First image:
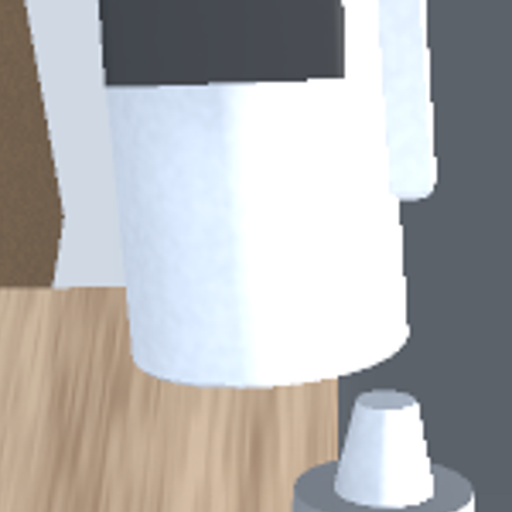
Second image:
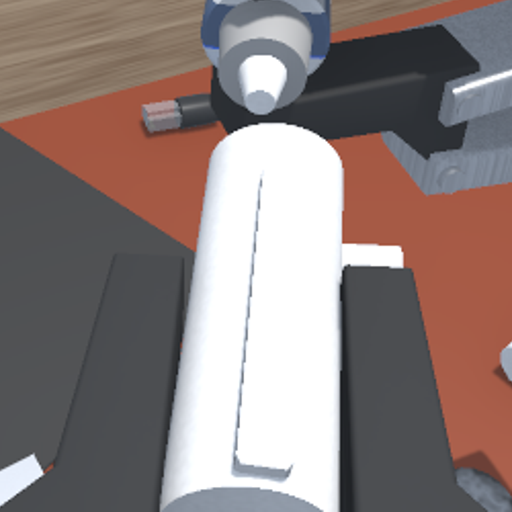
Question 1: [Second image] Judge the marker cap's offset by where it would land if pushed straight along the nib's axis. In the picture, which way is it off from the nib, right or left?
right
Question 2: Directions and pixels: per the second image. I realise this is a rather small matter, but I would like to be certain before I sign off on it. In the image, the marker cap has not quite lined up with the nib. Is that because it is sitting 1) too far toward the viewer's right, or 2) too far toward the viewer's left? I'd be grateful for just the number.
1
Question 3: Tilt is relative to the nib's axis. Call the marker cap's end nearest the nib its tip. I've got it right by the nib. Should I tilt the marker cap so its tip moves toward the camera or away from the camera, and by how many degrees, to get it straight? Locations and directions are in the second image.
Tip away from the camera, 5.5°
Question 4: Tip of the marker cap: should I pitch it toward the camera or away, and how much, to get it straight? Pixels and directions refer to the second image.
Away, 5.5°
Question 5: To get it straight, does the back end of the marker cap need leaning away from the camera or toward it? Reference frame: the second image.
Toward the camera
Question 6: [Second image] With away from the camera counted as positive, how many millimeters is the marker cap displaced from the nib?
7.5 mm
